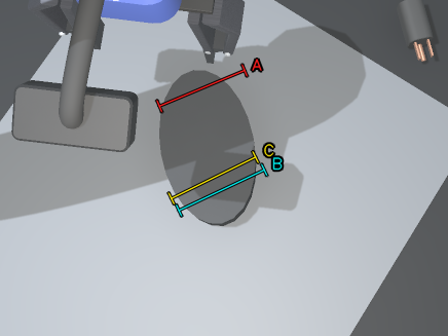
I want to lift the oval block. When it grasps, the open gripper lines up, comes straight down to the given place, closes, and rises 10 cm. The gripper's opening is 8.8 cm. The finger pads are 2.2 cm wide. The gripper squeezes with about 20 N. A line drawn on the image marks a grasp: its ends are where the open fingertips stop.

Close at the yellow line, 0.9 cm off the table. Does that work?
No.
